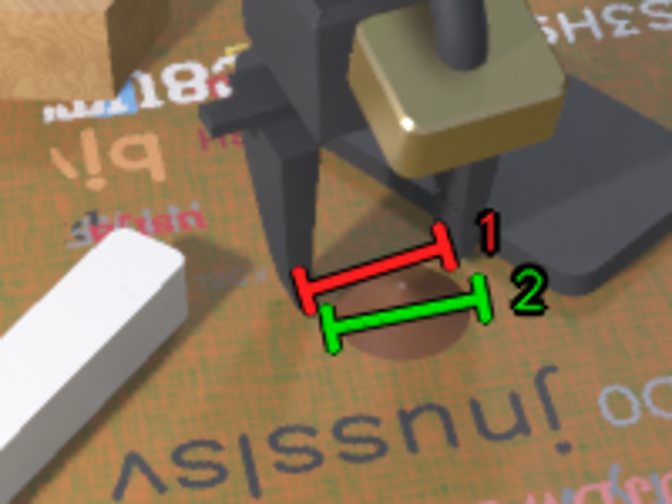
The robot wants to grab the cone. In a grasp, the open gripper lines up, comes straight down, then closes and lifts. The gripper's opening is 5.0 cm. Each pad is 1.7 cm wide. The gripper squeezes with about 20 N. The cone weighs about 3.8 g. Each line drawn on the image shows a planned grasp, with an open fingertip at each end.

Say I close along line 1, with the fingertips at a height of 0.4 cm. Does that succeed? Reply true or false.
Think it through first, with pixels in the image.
Open fingertips: (304, 290) and (444, 246)
Way in: clear.
The fingers overlap it by 0.3 cm from their tips.
They meet a corner or a slope.
That's too steep for friction to hold.
Answer: false
